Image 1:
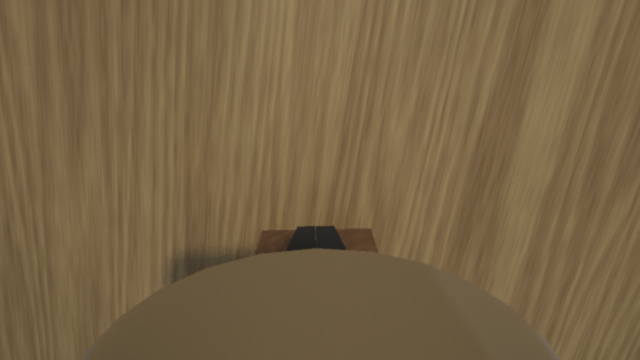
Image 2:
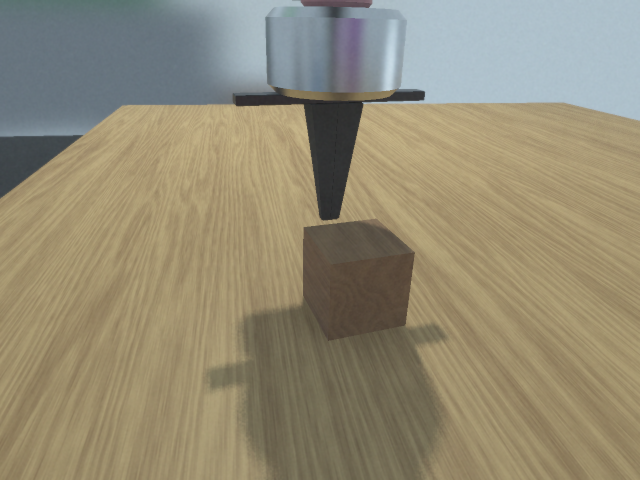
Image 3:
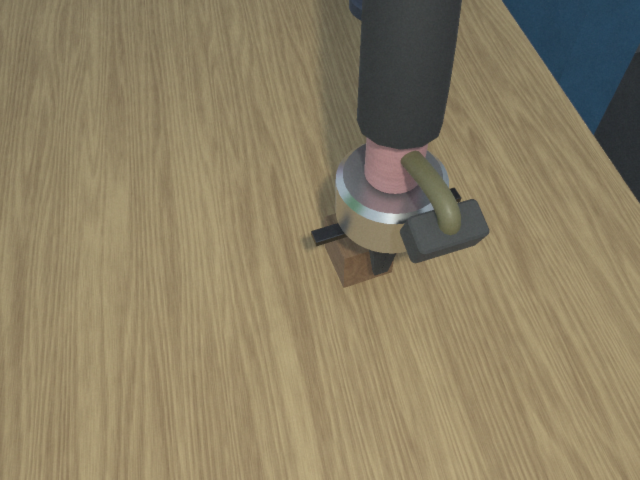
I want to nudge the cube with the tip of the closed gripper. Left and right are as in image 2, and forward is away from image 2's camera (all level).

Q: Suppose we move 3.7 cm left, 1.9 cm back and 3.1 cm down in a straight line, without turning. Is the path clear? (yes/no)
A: yes
